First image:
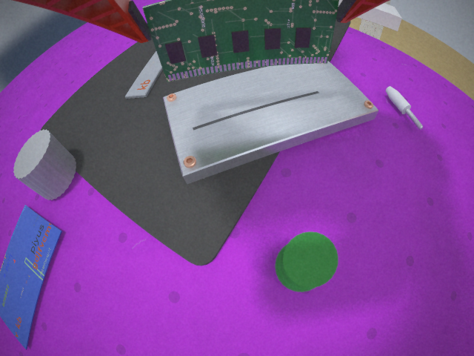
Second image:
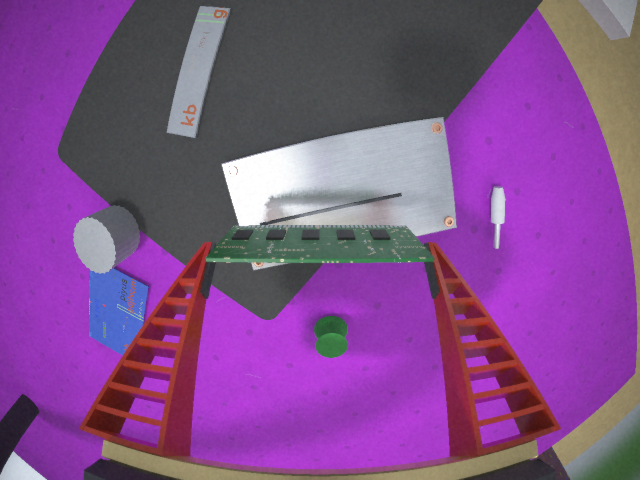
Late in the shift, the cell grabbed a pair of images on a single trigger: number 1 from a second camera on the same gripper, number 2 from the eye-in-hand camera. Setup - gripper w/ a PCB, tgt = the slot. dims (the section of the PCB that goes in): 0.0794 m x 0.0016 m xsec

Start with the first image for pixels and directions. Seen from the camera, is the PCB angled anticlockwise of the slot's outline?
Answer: No

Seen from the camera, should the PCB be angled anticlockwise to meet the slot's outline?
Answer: Yes

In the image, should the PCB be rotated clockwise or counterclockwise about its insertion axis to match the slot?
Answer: counterclockwise

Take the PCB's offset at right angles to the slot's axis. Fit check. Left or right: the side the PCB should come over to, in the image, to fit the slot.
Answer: Right

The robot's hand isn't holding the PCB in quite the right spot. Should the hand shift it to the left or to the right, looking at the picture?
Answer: It should shift it to the right.

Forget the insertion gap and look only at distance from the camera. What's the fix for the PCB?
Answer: Move it away from the camera.

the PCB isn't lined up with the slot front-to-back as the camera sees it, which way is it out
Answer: forward, toward the camera
